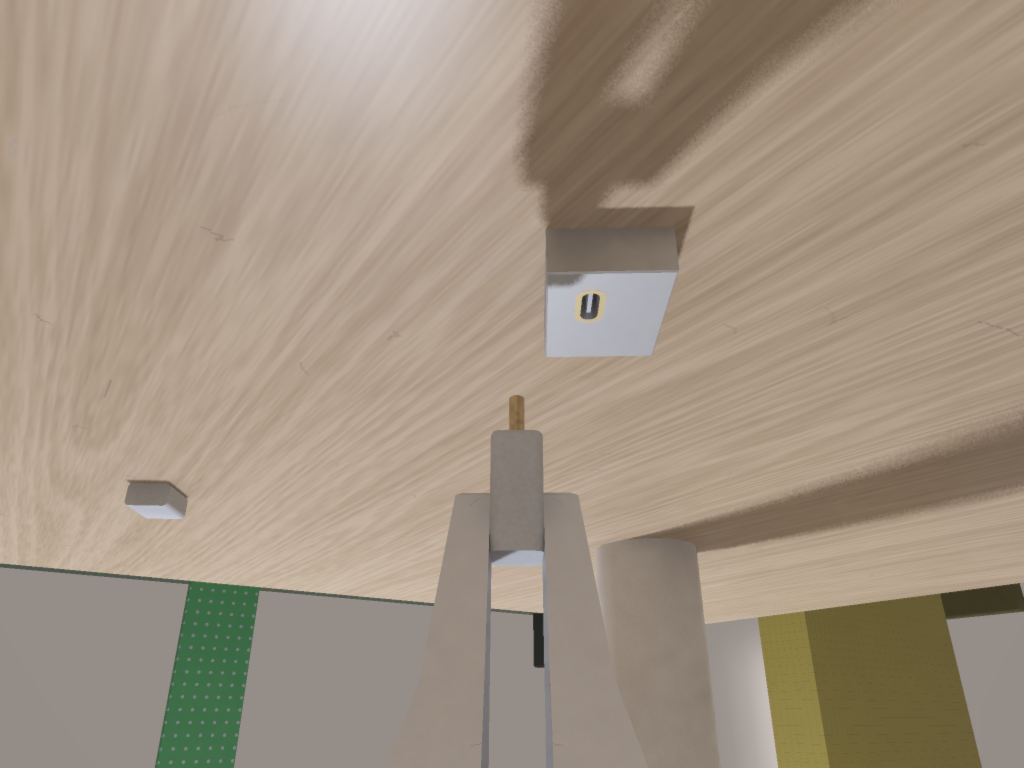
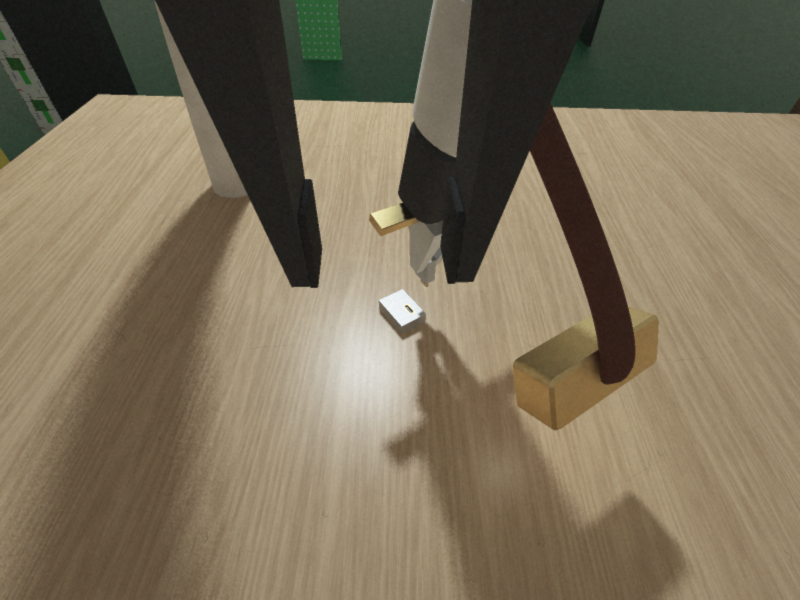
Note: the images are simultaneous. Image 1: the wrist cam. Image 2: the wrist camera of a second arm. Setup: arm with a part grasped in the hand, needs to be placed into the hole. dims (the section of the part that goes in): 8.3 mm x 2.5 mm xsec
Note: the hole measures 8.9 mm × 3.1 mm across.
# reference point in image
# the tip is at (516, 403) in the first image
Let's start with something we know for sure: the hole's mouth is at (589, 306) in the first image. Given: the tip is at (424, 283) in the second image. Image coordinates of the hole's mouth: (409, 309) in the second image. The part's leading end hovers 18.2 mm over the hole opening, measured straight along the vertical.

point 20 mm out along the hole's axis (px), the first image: (595, 411)
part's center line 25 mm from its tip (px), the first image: (516, 555)
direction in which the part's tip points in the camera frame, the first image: [0.00, -0.92, 0.39]
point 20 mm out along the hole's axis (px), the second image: (410, 289)
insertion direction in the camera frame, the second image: [-0.02, 0.69, 0.73]
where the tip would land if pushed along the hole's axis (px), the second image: (422, 301)
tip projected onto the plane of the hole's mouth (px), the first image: (516, 309)

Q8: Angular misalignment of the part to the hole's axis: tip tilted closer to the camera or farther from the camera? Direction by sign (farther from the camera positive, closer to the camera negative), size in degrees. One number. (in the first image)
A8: -2

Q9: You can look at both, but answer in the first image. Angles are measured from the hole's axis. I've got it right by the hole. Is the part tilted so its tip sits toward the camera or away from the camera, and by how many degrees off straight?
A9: Tip toward the camera, 2°

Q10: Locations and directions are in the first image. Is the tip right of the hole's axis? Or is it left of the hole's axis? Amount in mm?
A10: left, 13 mm

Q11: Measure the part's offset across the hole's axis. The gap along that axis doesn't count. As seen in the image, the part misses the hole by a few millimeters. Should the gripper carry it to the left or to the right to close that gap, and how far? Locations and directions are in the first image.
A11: To the right, 13 mm

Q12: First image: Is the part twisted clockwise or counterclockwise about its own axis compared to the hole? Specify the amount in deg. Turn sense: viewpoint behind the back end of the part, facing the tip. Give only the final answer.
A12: clockwise, 1°
